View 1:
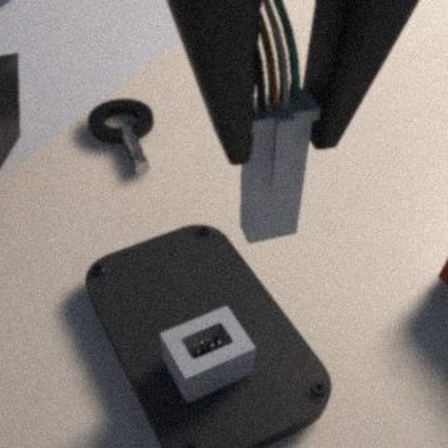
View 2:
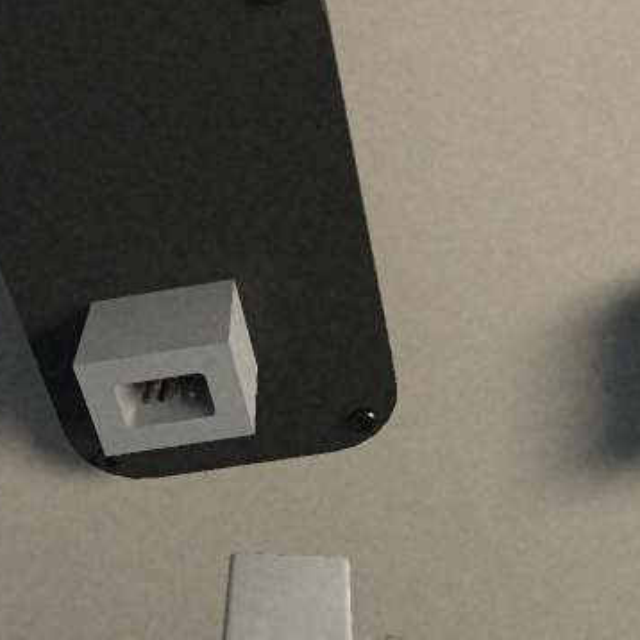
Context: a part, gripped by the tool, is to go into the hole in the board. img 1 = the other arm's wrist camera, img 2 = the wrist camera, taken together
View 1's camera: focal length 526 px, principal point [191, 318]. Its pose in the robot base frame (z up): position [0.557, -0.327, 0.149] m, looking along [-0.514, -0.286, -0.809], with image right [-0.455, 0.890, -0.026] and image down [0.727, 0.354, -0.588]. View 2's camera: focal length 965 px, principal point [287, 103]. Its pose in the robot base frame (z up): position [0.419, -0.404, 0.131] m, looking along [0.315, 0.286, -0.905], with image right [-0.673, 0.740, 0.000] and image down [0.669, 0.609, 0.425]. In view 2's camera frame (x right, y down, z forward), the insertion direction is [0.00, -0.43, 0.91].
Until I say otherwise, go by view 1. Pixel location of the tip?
[268, 229]
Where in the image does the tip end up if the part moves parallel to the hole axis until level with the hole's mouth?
[257, 310]
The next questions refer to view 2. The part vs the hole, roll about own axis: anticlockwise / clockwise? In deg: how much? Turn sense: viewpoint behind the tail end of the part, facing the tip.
12° clockwise
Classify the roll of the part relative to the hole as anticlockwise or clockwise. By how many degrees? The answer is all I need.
12° clockwise
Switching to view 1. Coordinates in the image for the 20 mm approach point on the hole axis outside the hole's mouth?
[207, 290]
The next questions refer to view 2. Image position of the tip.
[288, 577]
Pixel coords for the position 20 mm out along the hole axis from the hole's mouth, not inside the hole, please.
[143, 535]
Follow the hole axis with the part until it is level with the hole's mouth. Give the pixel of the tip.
[288, 367]
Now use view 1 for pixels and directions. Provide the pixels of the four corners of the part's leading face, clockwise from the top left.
[239, 224], [287, 214], [297, 234], [248, 245]
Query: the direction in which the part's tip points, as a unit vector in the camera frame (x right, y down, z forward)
[0.06, 0.60, 0.80]
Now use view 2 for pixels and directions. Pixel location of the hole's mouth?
[165, 400]
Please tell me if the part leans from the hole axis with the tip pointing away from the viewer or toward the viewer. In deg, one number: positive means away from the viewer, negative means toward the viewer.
1
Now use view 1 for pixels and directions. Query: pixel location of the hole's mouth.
[207, 340]
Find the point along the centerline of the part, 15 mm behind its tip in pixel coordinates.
[272, 172]
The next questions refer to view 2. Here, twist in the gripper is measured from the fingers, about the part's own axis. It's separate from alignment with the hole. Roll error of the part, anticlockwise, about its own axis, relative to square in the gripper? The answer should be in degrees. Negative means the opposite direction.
0
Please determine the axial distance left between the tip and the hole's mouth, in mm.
29.3
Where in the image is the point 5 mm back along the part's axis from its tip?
[287, 625]
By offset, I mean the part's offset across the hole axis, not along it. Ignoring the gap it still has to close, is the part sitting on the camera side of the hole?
Yes
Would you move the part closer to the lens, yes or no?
No
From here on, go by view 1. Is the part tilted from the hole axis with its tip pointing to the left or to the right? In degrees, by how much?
2° right
